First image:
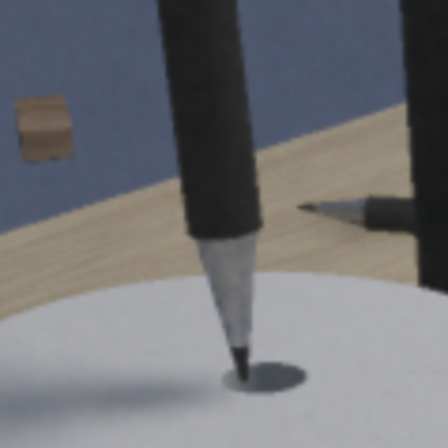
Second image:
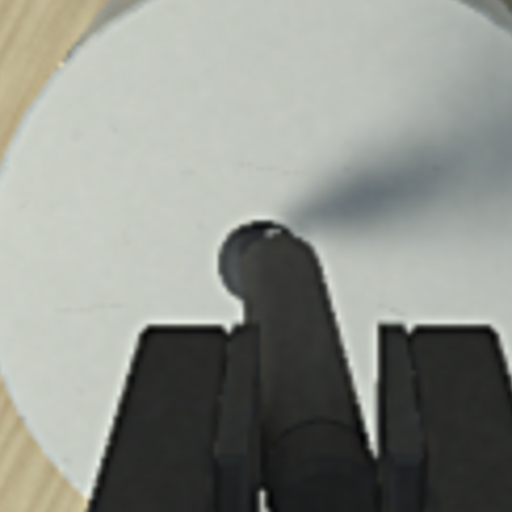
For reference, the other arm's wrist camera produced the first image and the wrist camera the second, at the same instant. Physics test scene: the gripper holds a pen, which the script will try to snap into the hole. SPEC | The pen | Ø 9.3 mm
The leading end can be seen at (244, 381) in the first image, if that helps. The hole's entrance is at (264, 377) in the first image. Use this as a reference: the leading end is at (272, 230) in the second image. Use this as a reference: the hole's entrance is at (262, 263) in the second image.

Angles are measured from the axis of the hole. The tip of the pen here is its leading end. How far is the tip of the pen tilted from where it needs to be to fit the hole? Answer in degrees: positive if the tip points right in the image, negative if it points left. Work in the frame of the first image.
+3.5°
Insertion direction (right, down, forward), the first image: [0.04, 0.93, 0.36]
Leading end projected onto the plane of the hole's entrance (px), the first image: (244, 390)

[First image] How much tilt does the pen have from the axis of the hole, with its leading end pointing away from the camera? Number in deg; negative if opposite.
-0.6
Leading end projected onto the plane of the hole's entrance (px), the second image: (272, 228)
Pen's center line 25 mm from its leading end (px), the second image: (282, 285)
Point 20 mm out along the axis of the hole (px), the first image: (256, 228)

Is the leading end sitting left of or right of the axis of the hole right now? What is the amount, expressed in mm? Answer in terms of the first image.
3 mm left

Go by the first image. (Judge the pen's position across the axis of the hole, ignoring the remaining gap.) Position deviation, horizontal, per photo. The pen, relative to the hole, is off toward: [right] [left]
Left

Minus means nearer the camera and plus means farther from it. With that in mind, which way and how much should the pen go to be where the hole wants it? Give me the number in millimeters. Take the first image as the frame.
+4 mm

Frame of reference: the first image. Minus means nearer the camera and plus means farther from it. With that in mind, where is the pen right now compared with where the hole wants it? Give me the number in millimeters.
-4 mm
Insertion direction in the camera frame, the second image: [-0.01, -0.17, 0.99]
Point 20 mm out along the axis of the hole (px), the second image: (258, 309)
